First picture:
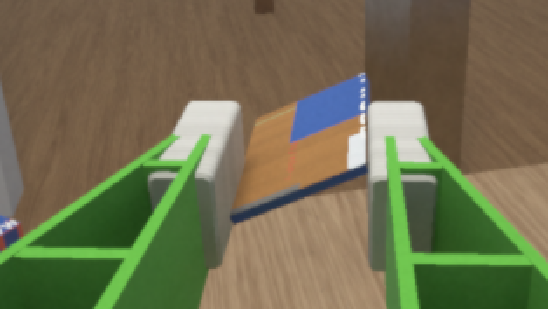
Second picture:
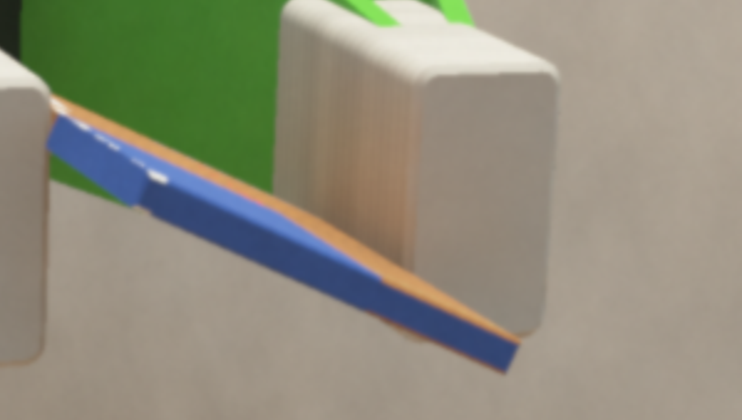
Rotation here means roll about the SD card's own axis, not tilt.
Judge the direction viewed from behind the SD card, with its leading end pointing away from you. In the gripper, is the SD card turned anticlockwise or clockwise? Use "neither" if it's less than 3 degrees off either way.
Anticlockwise
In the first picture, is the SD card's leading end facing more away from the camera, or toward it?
Away
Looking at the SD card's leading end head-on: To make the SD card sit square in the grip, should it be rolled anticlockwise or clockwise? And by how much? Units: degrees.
Anticlockwise, 25 degrees
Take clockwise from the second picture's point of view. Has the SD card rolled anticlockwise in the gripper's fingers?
No
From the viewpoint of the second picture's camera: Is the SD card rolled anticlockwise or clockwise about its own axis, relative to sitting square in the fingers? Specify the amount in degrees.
Clockwise, 25 degrees
